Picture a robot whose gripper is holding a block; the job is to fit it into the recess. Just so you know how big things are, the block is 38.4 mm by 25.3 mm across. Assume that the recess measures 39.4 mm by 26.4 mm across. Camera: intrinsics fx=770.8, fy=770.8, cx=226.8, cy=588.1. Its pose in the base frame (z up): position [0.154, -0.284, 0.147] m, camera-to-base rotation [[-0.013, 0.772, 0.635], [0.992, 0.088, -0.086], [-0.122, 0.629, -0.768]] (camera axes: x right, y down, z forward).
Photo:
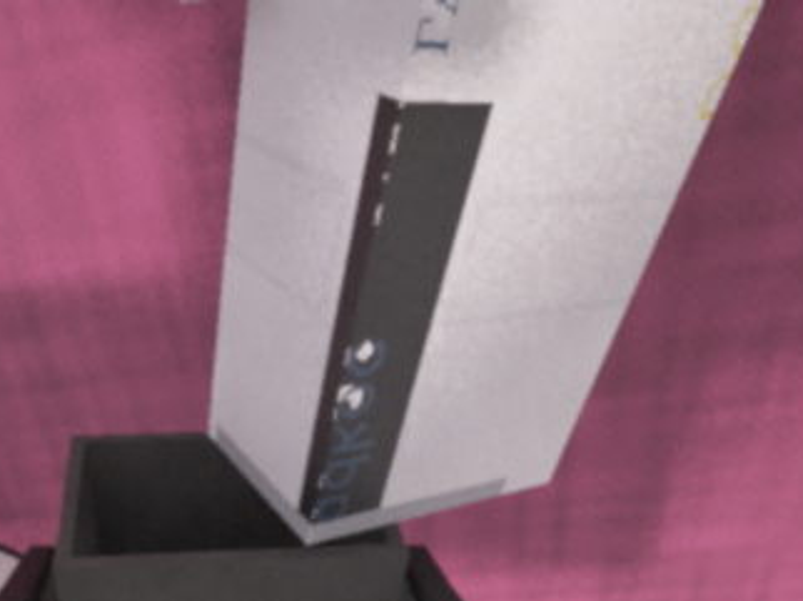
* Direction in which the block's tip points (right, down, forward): [-0.10, 0.74, 0.66]
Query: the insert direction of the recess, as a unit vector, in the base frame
[1.00, 0.00, -0.05]
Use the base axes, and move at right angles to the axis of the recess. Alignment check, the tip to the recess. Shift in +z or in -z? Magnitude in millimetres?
+z, 4.5 mm
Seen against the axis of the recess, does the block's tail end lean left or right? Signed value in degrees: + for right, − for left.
+5
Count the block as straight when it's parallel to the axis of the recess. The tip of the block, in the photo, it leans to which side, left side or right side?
left
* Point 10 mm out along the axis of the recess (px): (224, 423)
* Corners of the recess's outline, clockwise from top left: (83, 442), (349, 433), (390, 543), (70, 557)
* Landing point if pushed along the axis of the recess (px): (373, 481)
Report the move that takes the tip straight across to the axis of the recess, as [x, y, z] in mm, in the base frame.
[0.2, -20.1, 4.5]
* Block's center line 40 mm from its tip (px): (466, 122)
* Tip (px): (376, 461)
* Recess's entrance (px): (224, 488)
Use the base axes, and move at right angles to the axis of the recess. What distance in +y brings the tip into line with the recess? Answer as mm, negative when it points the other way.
-20.1
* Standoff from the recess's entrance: 3.2 mm
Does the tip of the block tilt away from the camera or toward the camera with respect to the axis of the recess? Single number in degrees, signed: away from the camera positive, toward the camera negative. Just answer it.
-1
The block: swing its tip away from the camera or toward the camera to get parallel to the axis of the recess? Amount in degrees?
Away, 1°
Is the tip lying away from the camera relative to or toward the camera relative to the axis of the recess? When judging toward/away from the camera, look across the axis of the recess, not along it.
Away
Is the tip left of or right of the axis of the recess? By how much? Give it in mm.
Right, 20.2 mm
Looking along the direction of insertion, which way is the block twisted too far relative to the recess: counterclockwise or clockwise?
counterclockwise
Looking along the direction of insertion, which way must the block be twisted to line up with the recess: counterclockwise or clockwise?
clockwise
